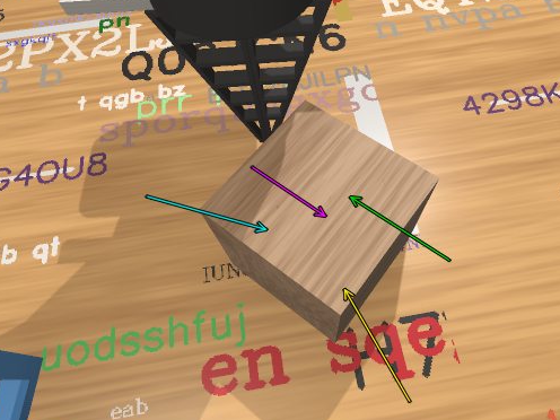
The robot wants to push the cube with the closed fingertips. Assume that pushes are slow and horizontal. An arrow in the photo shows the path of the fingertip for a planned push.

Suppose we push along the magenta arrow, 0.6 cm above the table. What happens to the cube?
It slides, and turns clockwise by about 40° (seen from above).
